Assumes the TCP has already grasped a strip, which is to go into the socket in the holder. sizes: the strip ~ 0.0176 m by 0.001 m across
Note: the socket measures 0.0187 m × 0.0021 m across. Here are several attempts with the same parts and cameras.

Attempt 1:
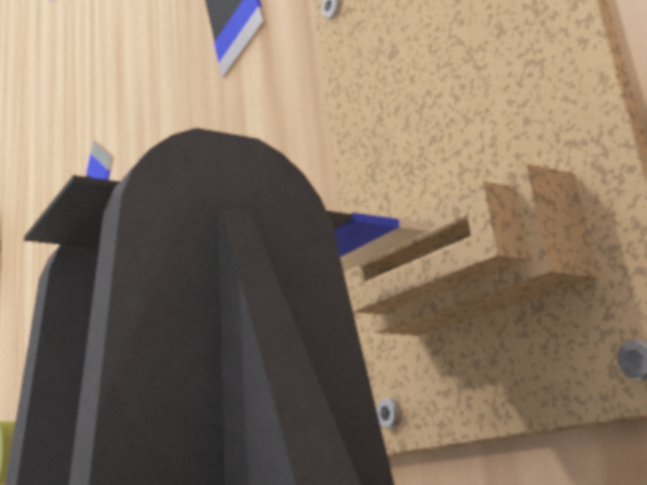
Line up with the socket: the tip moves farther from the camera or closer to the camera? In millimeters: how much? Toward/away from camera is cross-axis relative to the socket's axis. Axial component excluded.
0 mm

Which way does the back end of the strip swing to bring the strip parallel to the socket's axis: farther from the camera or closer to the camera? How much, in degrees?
2 degrees closer

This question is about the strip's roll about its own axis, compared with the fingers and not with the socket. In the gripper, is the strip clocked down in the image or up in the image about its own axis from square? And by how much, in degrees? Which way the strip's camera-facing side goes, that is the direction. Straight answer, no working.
0 degrees

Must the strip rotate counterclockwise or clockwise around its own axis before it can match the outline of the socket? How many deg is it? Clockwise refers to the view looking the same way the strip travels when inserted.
0 degrees

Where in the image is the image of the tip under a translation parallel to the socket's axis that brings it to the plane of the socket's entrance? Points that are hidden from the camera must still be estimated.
[411, 255]

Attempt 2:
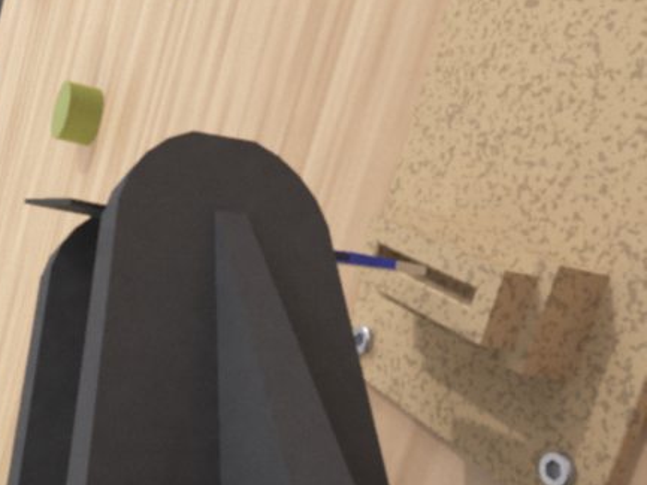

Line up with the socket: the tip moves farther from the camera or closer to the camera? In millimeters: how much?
0 mm

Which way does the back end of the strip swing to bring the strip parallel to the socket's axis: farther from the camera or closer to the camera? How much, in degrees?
0 degrees

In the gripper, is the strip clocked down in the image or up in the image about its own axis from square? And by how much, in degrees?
21 degrees down

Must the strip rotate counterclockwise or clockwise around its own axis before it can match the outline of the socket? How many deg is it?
13 degrees clockwise

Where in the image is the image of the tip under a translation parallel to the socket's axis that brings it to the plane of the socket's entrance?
[419, 274]

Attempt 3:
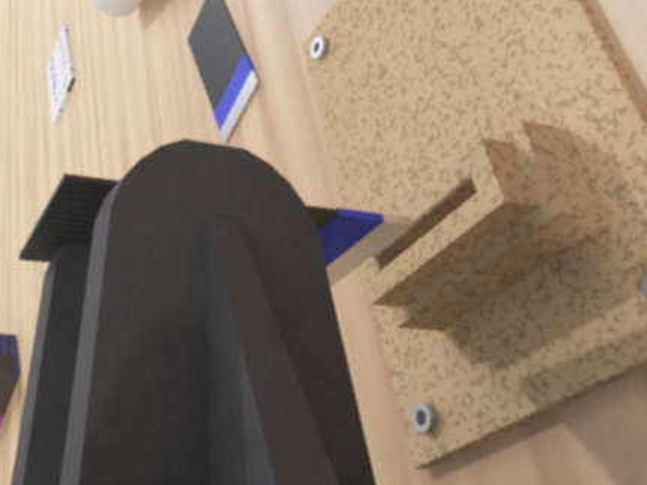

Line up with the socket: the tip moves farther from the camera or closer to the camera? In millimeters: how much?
2 mm closer

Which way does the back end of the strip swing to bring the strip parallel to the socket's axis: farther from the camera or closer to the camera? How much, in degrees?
0 degrees

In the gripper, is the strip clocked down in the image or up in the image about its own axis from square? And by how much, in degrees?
9 degrees up

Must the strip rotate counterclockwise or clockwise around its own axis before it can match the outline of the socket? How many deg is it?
3 degrees counterclockwise

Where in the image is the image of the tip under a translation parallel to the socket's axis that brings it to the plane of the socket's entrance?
[406, 260]

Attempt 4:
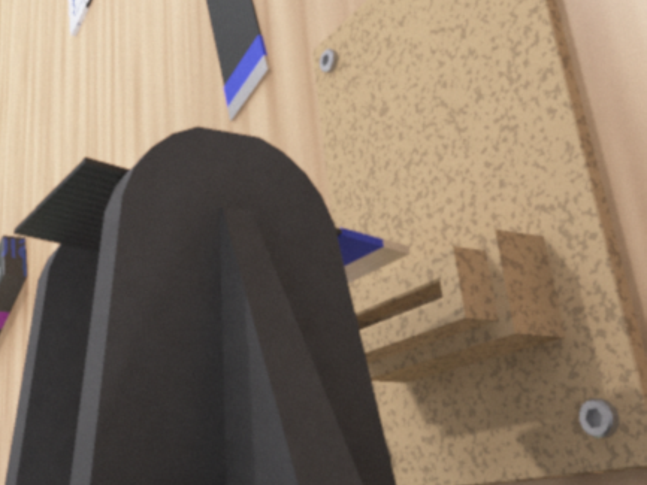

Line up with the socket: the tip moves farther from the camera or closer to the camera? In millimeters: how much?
3 mm farther

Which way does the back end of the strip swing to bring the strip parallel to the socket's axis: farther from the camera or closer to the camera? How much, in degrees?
5 degrees farther

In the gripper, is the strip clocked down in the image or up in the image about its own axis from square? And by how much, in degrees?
5 degrees up

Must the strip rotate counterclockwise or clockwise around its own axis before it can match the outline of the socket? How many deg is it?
3 degrees clockwise

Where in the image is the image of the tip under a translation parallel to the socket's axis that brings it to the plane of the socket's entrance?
[409, 281]

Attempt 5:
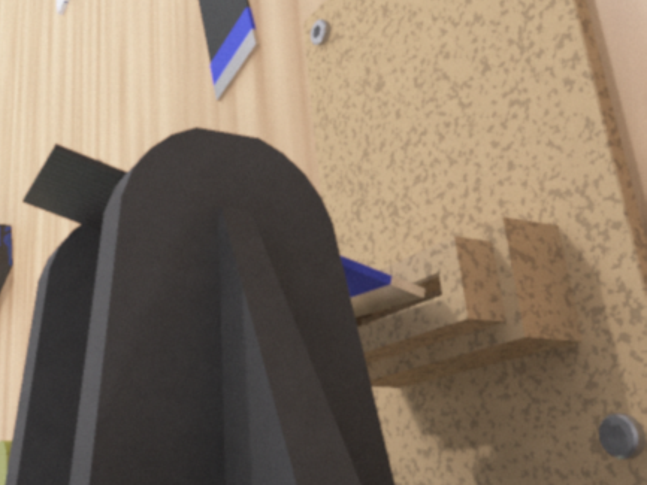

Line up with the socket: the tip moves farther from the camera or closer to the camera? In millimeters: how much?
0 mm

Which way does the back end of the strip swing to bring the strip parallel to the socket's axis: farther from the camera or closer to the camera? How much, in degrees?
8 degrees closer

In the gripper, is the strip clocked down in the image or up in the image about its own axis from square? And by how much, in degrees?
6 degrees down

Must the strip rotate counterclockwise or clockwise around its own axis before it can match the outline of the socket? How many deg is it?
6 degrees counterclockwise

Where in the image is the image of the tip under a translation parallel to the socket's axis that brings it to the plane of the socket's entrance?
[384, 308]

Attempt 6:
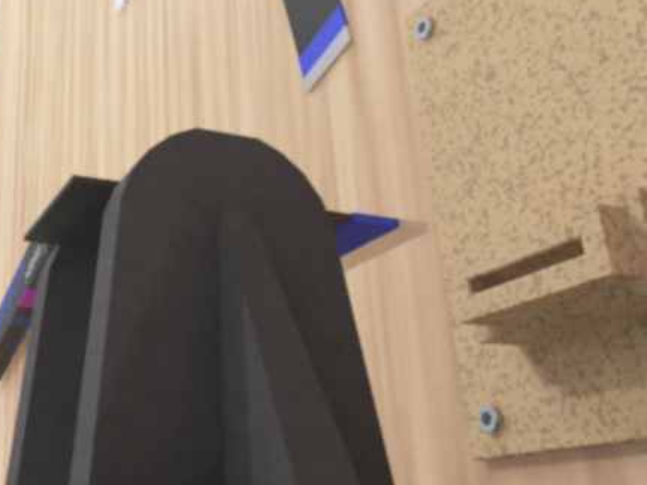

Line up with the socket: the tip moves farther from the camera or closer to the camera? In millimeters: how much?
0 mm

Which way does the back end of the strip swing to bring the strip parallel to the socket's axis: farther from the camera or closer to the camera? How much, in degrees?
0 degrees

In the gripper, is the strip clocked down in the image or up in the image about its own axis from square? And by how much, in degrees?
0 degrees

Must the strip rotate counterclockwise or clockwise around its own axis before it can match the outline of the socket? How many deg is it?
0 degrees

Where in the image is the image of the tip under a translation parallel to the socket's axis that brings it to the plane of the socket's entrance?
[521, 268]

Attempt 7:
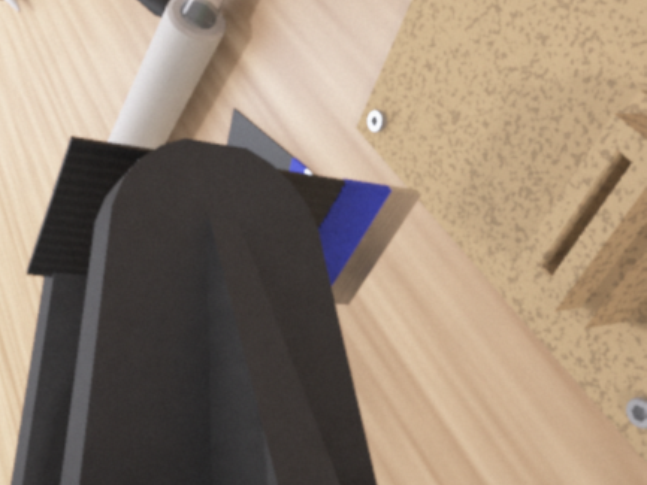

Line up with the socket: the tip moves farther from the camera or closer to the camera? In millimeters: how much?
6 mm closer

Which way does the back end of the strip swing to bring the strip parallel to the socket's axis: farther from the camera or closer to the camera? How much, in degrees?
0 degrees

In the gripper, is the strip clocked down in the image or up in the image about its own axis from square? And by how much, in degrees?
30 degrees up

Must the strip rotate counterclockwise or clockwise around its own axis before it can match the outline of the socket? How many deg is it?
0 degrees

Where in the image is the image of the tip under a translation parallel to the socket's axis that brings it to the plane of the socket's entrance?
[547, 233]

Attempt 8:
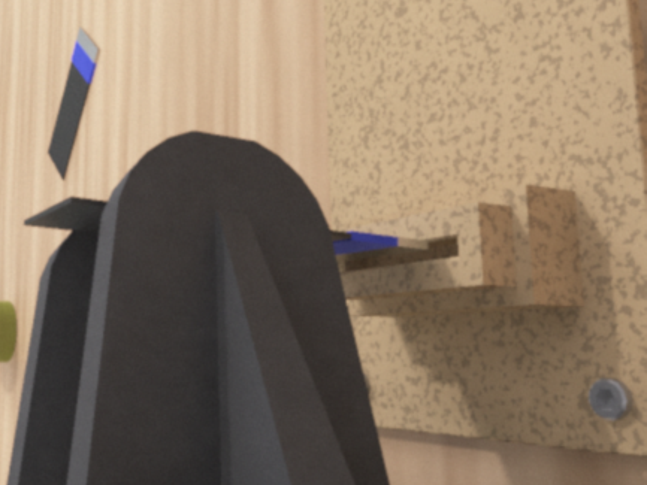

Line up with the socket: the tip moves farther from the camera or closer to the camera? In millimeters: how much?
2 mm closer

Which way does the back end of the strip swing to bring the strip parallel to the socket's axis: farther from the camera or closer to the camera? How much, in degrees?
4 degrees closer

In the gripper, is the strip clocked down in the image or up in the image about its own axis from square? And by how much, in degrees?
13 degrees down

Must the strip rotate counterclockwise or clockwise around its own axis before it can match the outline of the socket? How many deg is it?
1 degree counterclockwise

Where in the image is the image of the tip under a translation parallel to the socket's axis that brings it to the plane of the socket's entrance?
[382, 252]
